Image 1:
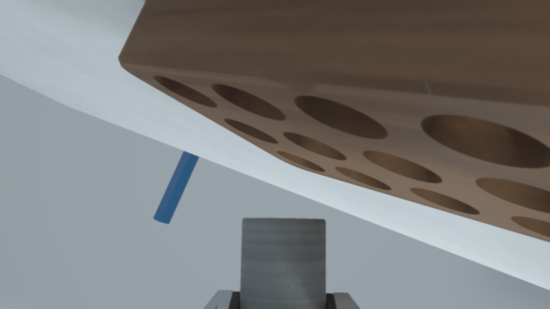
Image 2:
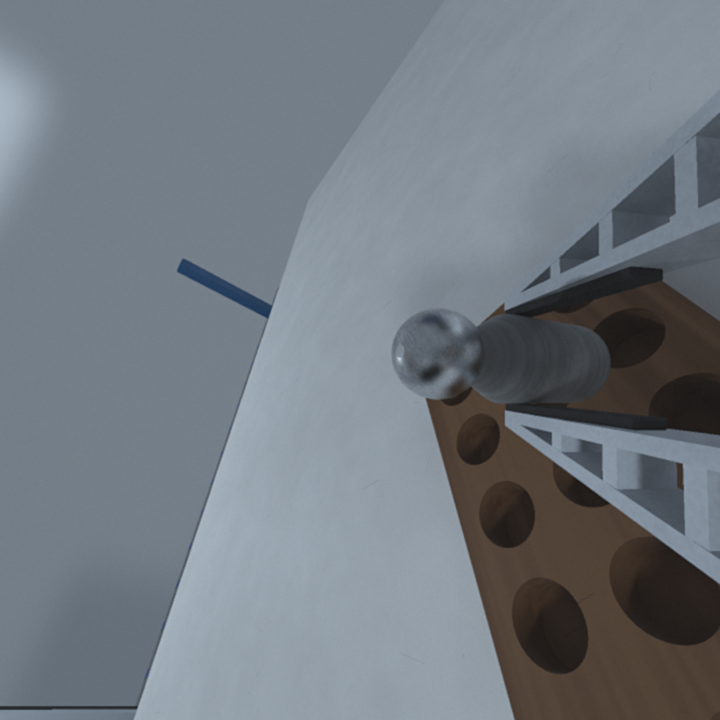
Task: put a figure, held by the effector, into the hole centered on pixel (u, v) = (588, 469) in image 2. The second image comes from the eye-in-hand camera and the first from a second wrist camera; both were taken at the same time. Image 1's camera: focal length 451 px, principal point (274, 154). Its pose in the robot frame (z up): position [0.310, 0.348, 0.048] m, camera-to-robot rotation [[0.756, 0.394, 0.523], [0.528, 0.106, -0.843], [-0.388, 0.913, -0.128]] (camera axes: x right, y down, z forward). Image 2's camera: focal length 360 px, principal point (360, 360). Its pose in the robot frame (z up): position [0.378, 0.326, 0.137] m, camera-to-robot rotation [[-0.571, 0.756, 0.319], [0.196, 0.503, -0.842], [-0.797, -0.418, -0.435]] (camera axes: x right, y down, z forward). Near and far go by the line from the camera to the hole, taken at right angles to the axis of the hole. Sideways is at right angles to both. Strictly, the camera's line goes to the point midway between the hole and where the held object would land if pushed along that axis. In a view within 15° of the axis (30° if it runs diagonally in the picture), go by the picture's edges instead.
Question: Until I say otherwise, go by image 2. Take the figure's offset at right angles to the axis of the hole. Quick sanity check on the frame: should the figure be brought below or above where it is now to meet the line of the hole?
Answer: Below
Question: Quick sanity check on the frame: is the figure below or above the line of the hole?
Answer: Above
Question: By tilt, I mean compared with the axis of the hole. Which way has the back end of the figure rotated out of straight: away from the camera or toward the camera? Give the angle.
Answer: Toward the camera, 11°
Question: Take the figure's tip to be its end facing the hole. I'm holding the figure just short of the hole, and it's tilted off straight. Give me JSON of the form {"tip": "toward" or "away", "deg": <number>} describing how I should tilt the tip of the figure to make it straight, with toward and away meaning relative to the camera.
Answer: {"tip": "toward", "deg": 11}
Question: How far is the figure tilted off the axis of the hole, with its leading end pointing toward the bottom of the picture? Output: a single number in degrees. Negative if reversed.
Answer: -19
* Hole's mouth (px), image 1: (401, 167)
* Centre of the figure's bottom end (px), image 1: (283, 218)
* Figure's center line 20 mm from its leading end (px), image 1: (282, 299)
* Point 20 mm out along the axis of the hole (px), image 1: (373, 238)
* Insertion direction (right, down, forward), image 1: [0.39, -0.91, 0.13]
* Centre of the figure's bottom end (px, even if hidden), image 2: (569, 363)
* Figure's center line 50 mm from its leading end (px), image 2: (429, 353)
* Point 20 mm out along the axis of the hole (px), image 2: (550, 448)
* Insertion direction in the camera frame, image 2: [0.80, 0.42, 0.44]
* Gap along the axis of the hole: 24.3 mm
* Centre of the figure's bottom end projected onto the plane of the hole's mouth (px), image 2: (612, 396)
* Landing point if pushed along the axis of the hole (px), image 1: (319, 131)
